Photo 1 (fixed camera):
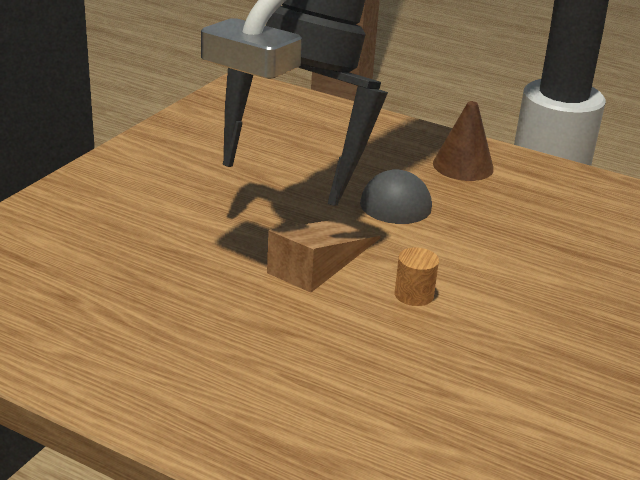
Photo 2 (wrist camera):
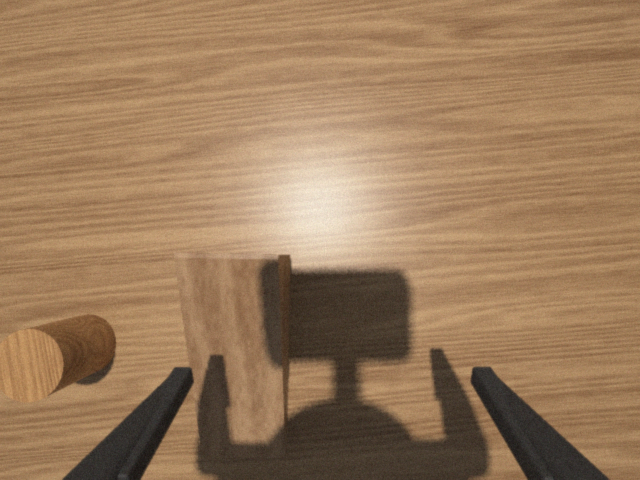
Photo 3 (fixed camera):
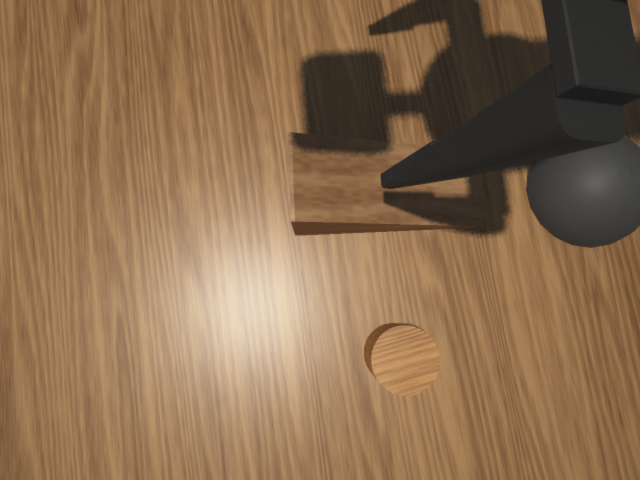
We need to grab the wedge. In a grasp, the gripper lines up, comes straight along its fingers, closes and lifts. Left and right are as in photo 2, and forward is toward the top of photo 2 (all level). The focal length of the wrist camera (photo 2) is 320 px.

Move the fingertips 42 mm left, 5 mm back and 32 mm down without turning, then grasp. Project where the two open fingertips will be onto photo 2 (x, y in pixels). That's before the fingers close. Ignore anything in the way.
(133, 359) and (346, 358)

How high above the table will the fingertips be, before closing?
24 mm

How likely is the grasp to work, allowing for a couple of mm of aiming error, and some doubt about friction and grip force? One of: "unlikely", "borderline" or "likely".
borderline
